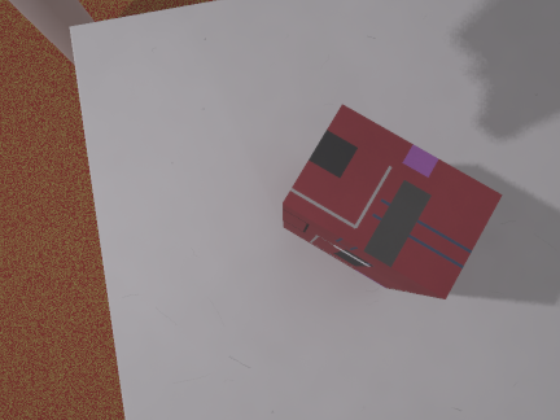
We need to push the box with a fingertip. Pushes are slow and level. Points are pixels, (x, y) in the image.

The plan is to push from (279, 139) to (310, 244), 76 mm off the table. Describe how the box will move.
It slides, and turns counterclockwise by about 30° (seen from above).
